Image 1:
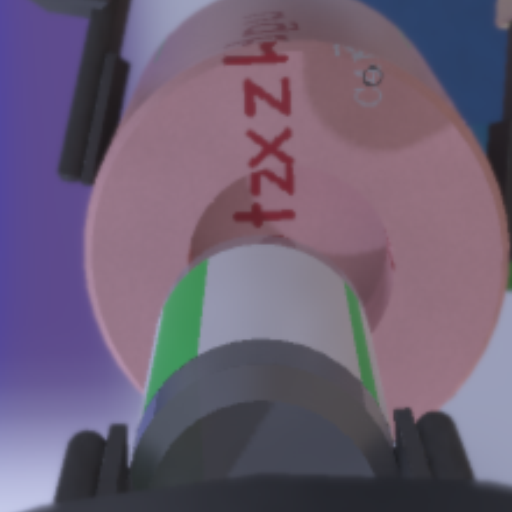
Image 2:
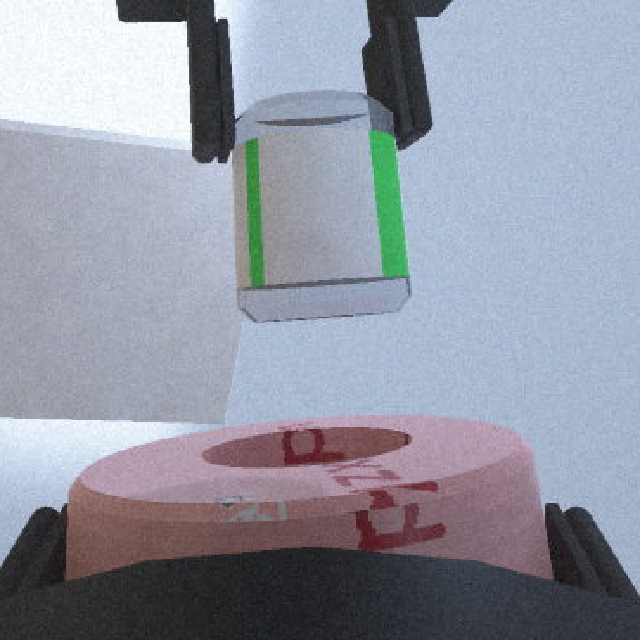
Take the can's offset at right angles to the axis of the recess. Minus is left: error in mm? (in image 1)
-3.7 mm

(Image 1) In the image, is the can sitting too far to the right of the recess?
No

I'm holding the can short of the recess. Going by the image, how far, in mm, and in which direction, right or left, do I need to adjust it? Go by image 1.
3.7 mm, right
